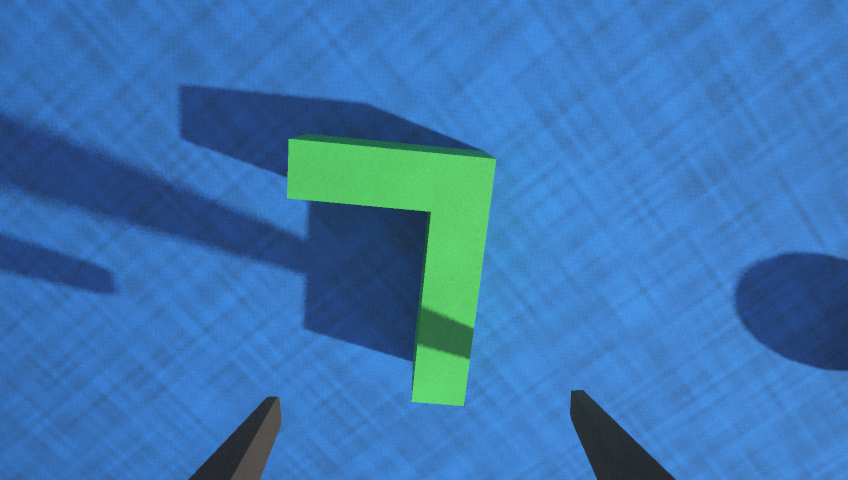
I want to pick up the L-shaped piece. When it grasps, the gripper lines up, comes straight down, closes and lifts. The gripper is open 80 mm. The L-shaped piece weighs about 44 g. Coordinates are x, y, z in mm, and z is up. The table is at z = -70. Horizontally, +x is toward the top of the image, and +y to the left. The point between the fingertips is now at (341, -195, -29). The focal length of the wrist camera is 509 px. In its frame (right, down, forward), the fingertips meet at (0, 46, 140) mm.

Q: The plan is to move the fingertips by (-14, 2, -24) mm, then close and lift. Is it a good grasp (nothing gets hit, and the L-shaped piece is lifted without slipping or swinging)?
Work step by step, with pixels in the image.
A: Open fingertips: (295, 404) and (538, 399)
Their height above the table: 17 mm
Way in: clear.
The fingers overlap it by 8 mm from their tips.
They meet a corner or a slope.
That's too steep for friction to hold.
Answer: No.
